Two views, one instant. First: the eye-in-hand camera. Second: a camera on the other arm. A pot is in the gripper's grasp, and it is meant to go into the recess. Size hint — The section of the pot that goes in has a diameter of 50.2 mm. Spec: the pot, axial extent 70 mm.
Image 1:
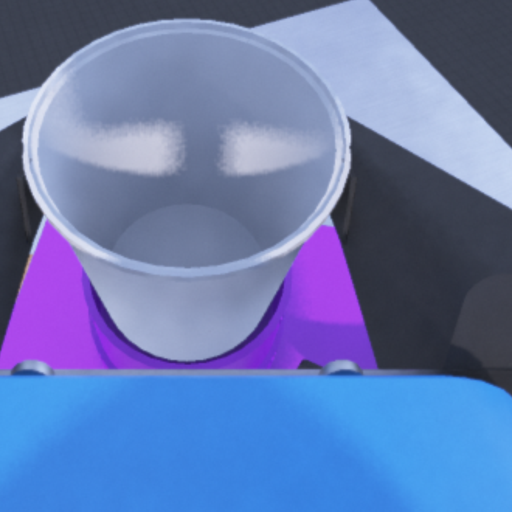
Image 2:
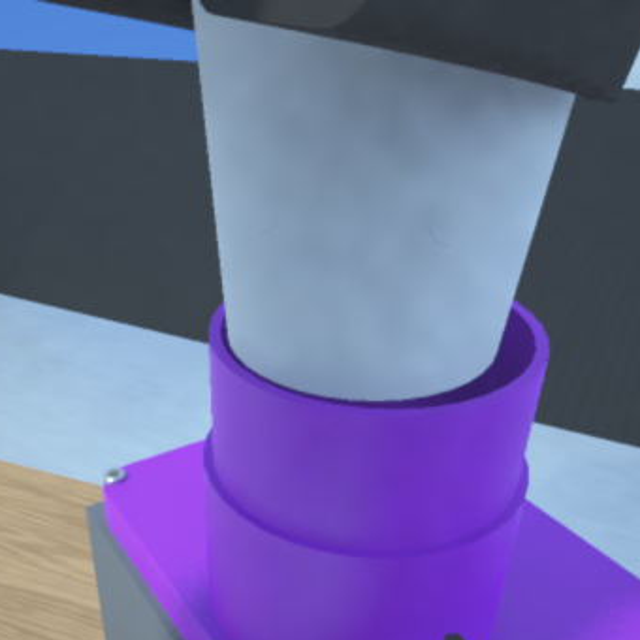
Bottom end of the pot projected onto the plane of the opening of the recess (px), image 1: (186,275)

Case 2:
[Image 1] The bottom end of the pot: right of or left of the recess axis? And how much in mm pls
Left, 0.1 mm
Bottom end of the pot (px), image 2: (359,332)
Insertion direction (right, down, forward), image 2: [0.04, 0.82, 0.57]
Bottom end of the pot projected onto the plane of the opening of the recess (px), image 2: (359,333)
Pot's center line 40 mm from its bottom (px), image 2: (379,110)
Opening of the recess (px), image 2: (373,327)
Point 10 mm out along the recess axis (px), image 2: (377,279)
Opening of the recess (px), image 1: (187,263)
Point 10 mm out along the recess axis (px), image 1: (187,248)

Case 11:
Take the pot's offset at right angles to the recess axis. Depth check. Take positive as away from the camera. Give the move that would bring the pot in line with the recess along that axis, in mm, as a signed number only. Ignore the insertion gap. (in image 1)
+3.8

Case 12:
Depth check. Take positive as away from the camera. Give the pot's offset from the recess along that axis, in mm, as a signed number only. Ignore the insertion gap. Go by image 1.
-3.8
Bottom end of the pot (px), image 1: (186,274)
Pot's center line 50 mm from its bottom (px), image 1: (186,181)
